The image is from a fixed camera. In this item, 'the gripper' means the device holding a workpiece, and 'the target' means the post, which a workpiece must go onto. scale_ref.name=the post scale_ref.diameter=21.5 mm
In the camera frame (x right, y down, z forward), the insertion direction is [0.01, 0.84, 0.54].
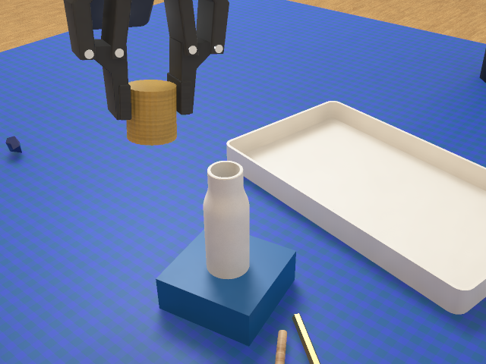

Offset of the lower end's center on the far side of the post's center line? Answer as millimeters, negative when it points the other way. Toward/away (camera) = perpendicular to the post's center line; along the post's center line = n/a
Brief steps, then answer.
Lower end at [151, 137], post at [225, 169]
Gap along the axis ≈ 25.7 mm
Pushed straight on, it lands at [156, 175]
Its miss has a component of 1.4 px closer to the camera
Scale that way ≈ 0.9 px/mm
Offset = 1.4 / 0.9 = 1.6 mm
Final answer: -1.6

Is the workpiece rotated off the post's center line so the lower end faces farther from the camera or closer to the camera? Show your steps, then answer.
Lower end at [151, 137]
20 mm back along its center line: [151, 102]
If it were straight, that would be at [148, 105]
The difference has a component of 2.6 px farther from the camera
At about 0.79 px/mm, that's 2.6 / 0.79 = 3.3 mm
Its upper end leans asin(3.3 / 20) = 9° that way, so its lower end points closer to the camera
Final answer: Closer

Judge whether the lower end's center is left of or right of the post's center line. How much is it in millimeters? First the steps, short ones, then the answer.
Lower end at [151, 137], post at [225, 169]
Gap along the axis ≈ 25.7 mm
Pushed straight on, it lands at [156, 175]
Its miss has a component of 69.4 px left
Scale that way ≈ 1.69 px/mm
Offset = 69.4 / 1.69 = 41.1 mm
Final answer: 41.1 mm left

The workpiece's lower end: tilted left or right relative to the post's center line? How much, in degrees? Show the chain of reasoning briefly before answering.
Lower end at [151, 137]
20 mm back along its center line: [151, 102]
If it were straight, that would be at [148, 105]
The difference has a component of 2.6 px right
At about 1.84 px/mm, that's 2.6 / 1.84 = 1.4 mm
Its upper end leans asin(1.4 / 20) = 4° that way, so its lower end points left
Final answer: 4 degrees left
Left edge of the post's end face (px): [207, 170]
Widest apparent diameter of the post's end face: 34 px
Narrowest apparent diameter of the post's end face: 18 px
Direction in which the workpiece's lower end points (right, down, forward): [-0.04, 0.92, 0.39]
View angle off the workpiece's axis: 71 degrees
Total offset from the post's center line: 41.1 mm
